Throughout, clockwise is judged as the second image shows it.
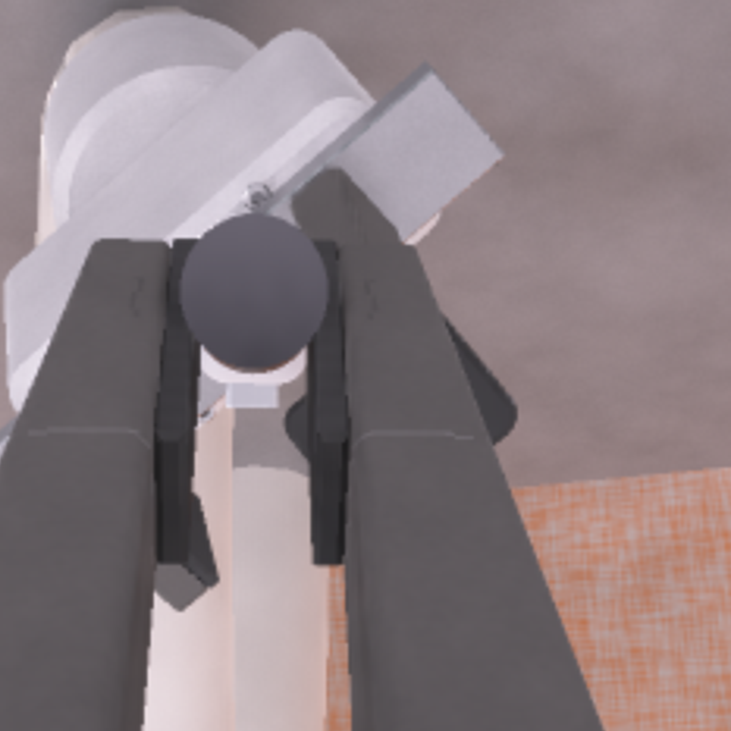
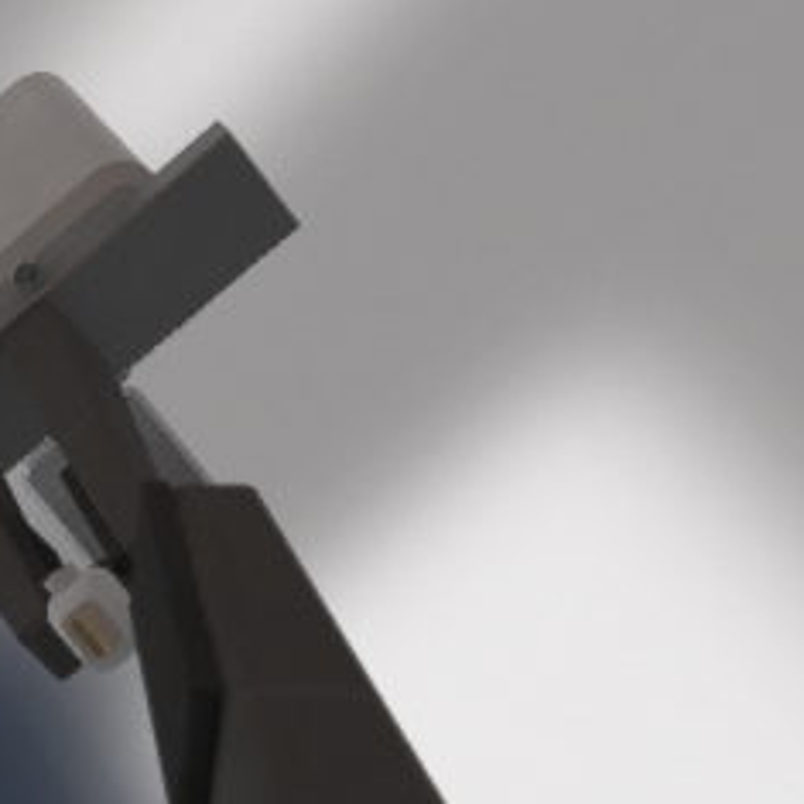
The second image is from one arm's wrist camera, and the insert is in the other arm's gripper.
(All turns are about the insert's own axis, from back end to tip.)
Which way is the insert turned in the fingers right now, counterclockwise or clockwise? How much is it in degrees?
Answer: 0 degrees
